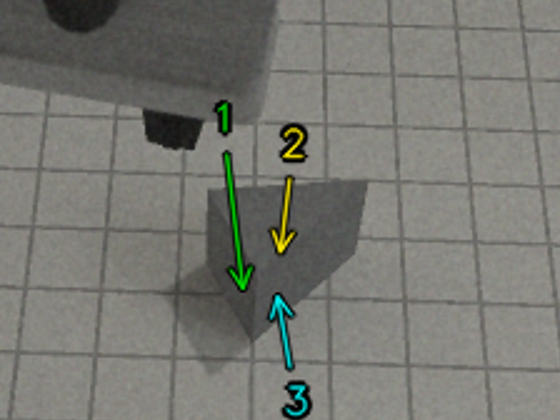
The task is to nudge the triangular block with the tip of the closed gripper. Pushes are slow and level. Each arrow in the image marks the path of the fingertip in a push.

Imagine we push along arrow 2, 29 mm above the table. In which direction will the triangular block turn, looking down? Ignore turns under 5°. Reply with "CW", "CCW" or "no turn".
CW
